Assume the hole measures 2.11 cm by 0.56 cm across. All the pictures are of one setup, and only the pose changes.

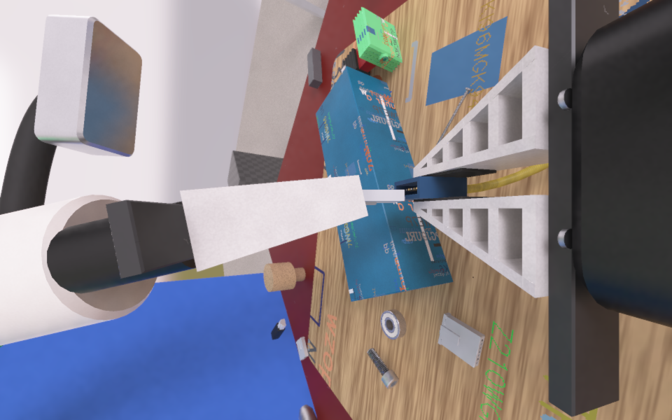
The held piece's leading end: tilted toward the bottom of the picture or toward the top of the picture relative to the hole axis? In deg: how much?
1° up

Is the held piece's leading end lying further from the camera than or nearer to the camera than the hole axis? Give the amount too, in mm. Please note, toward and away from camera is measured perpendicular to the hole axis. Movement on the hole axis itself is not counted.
0.3 mm nearer

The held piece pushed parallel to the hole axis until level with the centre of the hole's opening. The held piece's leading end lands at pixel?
(405, 196)

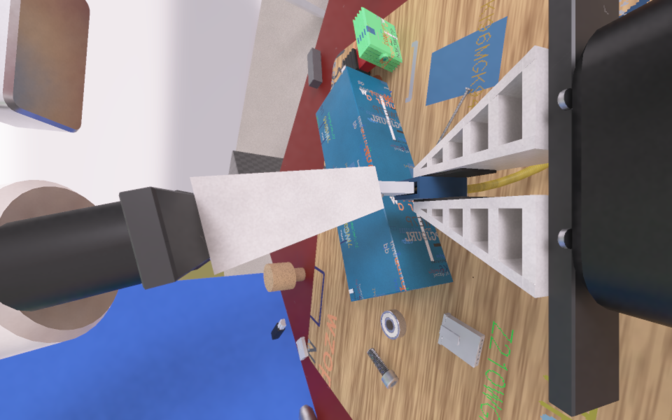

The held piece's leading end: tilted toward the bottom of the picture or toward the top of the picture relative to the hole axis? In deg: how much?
0°

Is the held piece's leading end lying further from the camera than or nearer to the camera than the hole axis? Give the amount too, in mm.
0.0 mm

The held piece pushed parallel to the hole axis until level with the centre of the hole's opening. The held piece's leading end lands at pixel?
(405, 189)

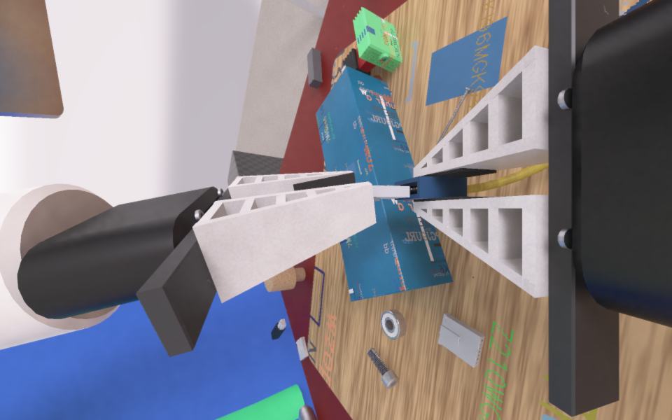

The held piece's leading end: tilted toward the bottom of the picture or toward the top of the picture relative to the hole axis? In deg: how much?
0°

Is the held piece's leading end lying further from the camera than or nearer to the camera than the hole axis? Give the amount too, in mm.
1.9 mm further

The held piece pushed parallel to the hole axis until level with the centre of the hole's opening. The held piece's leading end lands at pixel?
(403, 193)

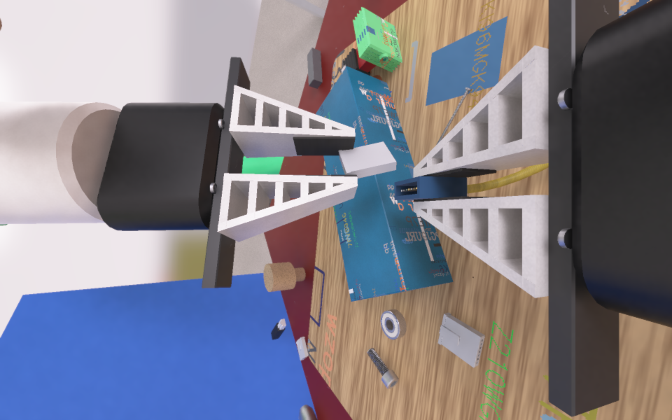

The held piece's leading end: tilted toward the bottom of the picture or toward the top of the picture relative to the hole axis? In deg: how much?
14° up

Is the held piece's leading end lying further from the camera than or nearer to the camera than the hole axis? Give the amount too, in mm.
13.8 mm further

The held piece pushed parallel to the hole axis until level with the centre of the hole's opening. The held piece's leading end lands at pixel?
(396, 155)

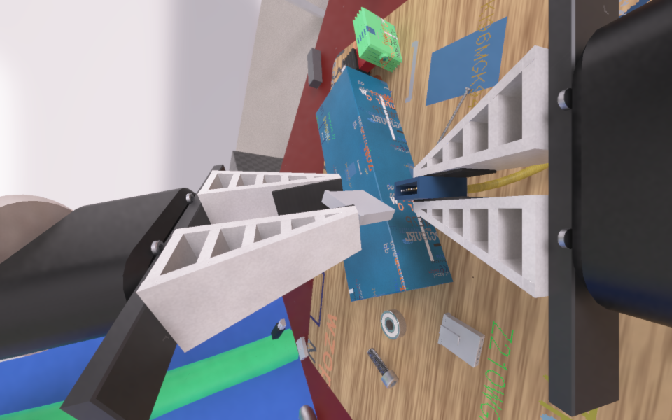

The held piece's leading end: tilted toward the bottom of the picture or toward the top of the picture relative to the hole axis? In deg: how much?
3° up

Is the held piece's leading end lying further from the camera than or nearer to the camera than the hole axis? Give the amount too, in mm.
0.1 mm further

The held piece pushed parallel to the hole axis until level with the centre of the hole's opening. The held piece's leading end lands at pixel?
(405, 204)
